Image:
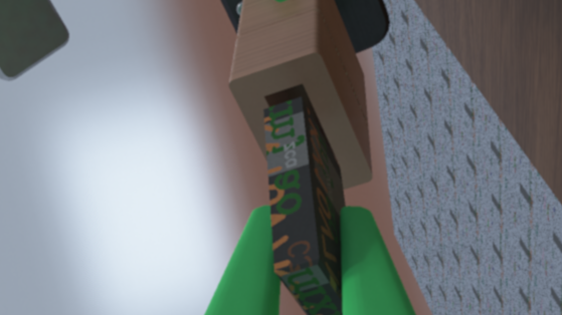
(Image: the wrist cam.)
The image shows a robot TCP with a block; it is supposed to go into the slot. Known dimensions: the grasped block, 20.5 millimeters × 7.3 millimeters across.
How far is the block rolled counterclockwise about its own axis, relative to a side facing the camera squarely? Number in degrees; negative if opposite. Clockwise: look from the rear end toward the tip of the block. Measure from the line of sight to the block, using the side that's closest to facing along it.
+17.1

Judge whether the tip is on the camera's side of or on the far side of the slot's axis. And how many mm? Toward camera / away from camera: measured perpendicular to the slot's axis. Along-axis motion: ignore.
Camera's side, 6.6 mm

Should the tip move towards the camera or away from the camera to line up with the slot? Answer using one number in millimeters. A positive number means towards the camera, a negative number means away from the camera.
-6.6

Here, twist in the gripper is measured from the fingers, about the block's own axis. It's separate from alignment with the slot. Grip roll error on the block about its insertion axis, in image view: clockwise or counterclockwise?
counterclockwise

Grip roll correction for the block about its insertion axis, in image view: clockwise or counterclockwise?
clockwise

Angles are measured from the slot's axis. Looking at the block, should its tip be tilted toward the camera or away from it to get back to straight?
away

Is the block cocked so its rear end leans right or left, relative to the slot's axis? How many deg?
Right, 5.5°

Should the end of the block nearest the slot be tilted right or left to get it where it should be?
right
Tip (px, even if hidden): (303, 137)
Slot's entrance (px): (303, 133)
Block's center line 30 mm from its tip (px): (317, 265)
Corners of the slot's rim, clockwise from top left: (263, 96), (302, 83), (340, 167), (304, 179)
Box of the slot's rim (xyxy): [263, 83, 340, 179]
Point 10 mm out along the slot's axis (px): (302, 160)
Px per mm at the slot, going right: 5.0
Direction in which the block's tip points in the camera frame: [-0.12, -0.74, 0.67]

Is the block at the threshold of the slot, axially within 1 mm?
No
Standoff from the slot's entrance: 11.9 mm
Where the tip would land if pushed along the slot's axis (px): (304, 105)
